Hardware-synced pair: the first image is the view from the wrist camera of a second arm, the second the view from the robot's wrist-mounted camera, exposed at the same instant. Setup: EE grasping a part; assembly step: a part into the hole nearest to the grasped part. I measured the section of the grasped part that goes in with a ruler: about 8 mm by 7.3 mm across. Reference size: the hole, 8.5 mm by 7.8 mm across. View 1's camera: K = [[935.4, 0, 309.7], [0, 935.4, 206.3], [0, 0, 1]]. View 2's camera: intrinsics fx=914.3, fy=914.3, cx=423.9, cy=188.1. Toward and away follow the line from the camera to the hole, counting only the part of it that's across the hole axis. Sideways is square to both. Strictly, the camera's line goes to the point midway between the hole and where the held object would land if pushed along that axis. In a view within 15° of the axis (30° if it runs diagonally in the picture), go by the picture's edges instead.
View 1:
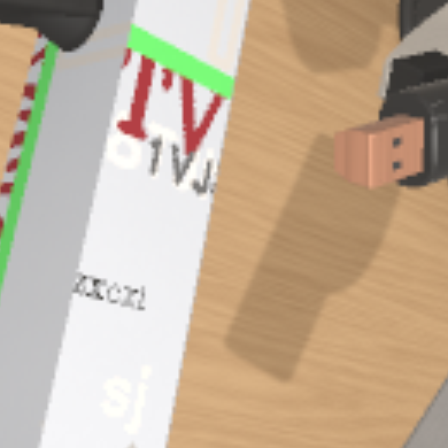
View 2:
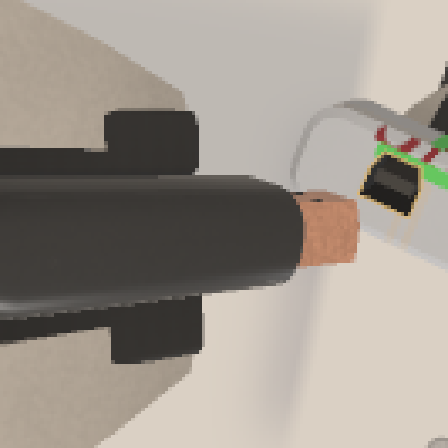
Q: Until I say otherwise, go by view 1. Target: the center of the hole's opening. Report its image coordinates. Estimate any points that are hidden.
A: (190, 73)

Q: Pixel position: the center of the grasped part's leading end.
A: (352, 157)

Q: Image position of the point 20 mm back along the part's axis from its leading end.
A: (436, 131)

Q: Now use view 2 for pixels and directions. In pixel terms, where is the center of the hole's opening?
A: (393, 183)

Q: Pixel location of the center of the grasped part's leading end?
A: (337, 224)

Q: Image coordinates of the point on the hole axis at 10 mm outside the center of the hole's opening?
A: (378, 194)

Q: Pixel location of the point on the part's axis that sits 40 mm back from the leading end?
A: (21, 244)

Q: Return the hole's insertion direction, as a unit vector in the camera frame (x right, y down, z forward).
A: [0.18, -0.17, 0.97]

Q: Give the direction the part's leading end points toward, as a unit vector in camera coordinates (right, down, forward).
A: [0.64, -0.02, 0.77]

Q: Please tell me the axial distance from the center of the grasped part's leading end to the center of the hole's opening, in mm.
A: 31.4 mm

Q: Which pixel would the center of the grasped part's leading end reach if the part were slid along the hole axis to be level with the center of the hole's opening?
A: (393, 182)

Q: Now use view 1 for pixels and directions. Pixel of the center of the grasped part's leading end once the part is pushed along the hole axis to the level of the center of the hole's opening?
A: (189, 73)

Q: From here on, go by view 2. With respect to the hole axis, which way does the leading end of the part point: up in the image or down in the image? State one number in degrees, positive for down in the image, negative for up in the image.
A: 7

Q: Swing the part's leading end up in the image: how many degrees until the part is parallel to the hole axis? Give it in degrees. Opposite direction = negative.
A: 7

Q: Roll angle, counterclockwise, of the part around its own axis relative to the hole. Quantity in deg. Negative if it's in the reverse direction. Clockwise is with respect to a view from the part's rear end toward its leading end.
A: 15

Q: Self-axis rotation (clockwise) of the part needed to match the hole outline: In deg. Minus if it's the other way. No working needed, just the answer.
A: 15

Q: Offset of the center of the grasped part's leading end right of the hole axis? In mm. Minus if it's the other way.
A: 0.0

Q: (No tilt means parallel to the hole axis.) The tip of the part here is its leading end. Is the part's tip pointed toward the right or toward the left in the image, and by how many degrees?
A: Toward the right, 29°

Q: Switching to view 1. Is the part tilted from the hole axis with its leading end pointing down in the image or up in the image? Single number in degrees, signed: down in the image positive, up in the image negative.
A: 29

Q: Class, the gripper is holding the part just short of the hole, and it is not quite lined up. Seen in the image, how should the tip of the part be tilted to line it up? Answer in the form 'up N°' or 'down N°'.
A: up 29°
